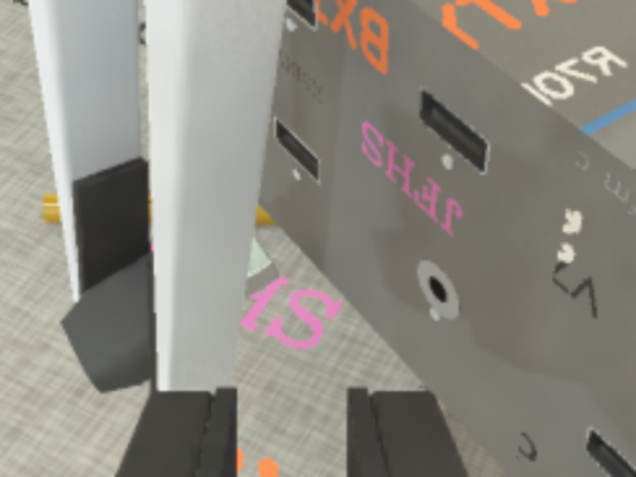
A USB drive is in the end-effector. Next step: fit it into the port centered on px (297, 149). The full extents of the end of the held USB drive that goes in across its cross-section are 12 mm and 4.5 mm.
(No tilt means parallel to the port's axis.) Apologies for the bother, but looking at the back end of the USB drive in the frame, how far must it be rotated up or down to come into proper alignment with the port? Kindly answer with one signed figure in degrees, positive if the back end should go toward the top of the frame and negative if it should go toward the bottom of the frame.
+5°
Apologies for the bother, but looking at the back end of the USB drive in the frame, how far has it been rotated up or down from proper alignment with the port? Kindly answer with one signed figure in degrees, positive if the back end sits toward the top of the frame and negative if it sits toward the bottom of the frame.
-5°
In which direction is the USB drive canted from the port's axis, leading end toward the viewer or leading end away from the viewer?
toward
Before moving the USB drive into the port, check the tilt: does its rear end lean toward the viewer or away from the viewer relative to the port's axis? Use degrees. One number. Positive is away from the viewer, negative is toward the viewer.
+14
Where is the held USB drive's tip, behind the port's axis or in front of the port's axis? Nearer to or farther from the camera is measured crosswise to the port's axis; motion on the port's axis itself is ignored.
behind
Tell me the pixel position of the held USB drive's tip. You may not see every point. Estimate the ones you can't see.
(260,246)
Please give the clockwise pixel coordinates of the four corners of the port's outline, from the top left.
(275,117), (318,159), (319,182), (277,140)
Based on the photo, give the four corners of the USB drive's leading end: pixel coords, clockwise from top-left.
(240,216), (273,262), (281,278), (248,232)
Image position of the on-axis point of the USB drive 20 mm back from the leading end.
(155,311)
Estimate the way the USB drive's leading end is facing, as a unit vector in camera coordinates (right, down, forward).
[0.85, -0.51, 0.13]
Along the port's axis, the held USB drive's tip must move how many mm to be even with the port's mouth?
12 mm
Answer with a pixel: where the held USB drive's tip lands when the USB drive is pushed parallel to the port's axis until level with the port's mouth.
(319,217)
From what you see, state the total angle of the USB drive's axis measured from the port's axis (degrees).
15
